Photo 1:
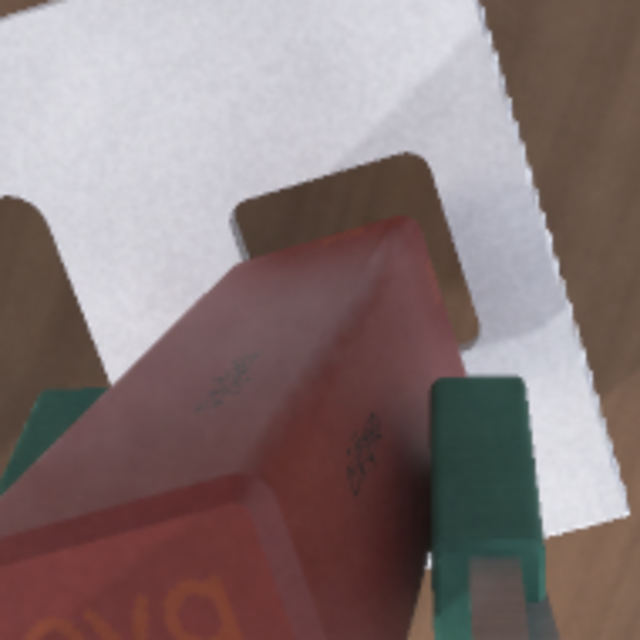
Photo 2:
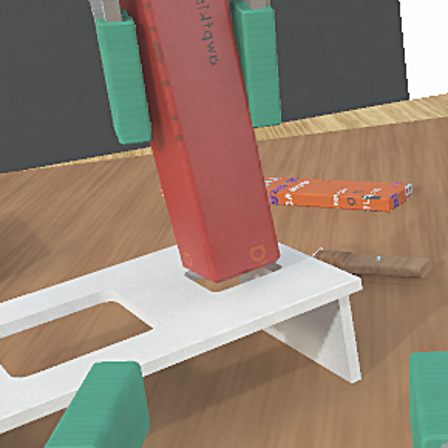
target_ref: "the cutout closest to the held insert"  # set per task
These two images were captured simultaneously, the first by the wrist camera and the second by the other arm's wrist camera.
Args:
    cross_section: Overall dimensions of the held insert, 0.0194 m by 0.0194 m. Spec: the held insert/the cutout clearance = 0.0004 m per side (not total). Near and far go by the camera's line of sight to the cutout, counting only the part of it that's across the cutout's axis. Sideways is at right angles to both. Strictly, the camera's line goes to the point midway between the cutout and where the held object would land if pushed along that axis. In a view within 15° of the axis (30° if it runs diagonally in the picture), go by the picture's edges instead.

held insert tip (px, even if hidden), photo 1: (350, 333)
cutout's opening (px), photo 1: (355, 276)
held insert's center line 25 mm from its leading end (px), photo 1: (309, 405)
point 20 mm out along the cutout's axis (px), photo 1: (328, 332)
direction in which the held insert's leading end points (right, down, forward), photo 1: [0.07, -0.31, 0.95]
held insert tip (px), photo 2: (232, 265)
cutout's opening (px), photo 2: (232, 270)
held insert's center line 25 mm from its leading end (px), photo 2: (208, 166)
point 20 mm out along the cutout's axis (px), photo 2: (215, 195)
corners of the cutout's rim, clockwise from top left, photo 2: (180, 273), (248, 249), (285, 267), (214, 293)
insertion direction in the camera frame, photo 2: [0.13, 0.86, 0.50]
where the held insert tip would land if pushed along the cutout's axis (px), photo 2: (234, 277)
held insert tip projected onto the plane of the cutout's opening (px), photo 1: (354, 324)
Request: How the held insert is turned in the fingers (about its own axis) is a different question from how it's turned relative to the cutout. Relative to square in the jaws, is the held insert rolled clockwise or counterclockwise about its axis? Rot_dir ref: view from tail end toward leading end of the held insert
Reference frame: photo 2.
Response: counterclockwise
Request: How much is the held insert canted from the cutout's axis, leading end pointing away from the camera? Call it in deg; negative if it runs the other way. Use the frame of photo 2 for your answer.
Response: -2
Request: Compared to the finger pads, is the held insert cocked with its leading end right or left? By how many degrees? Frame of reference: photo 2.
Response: 5° right
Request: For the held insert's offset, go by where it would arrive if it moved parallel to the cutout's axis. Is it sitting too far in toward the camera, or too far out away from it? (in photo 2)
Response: Too far in toward the camera
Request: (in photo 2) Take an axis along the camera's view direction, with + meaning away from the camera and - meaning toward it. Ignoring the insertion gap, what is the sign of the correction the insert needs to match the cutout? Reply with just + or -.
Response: +
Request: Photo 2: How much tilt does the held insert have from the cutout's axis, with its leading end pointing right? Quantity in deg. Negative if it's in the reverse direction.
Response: 1
